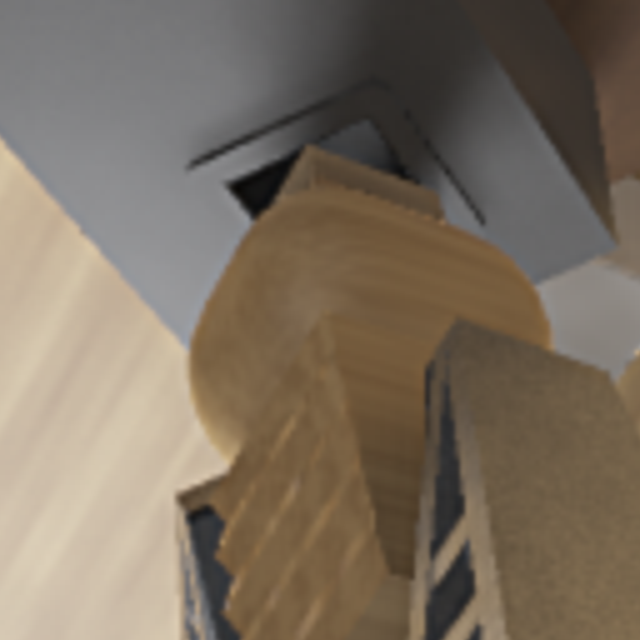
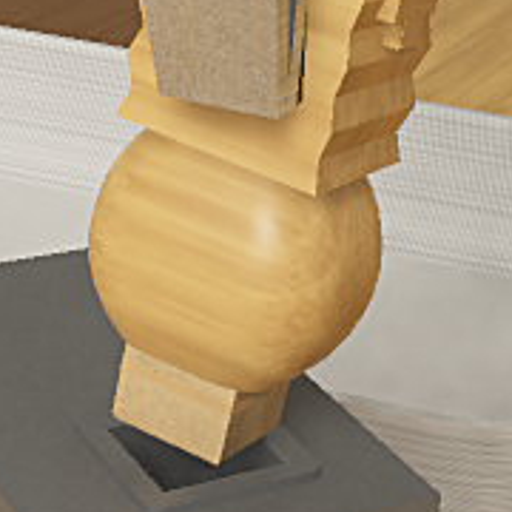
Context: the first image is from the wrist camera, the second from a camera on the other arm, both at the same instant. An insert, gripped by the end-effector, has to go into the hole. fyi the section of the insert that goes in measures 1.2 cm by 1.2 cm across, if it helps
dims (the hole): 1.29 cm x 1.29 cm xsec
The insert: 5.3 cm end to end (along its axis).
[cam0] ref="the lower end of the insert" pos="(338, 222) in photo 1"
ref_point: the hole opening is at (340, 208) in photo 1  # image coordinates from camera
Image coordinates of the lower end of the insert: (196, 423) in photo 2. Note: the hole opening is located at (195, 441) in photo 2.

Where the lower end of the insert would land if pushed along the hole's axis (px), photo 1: (339, 207)
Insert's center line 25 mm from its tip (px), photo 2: (251, 181)
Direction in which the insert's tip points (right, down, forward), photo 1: [-0.29, -0.53, 0.80]
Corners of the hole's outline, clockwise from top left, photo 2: (107, 424), (223, 398), (285, 459), (165, 488)
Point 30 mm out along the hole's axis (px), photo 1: (328, 463)

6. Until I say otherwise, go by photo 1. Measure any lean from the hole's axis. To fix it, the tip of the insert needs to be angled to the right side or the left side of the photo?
It needs to be angled to the right side.

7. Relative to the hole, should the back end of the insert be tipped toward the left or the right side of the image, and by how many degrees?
Toward the left side, 9 degrees
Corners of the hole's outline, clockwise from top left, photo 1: (230, 185), (367, 121), (445, 230), (313, 289)
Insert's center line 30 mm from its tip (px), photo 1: (398, 454)

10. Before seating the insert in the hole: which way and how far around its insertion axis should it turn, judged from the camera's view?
clockwise 32°

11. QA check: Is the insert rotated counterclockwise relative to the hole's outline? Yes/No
Yes

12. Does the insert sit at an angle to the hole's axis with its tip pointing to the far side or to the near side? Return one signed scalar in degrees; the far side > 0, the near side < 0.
5

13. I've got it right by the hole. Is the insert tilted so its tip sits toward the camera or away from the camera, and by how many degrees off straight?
Tip away from the camera, 5°

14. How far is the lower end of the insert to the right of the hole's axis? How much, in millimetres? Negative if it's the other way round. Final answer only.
0.0
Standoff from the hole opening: 2.0 mm
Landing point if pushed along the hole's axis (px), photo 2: (195, 441)

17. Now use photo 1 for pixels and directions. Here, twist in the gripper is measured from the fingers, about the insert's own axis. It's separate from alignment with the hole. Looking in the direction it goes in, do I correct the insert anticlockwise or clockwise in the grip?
anticlockwise

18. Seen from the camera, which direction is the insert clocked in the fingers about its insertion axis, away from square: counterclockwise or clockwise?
clockwise

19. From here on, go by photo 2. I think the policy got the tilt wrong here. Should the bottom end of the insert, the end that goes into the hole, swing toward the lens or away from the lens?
away

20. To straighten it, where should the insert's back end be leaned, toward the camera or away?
It should be leaned toward the camera.
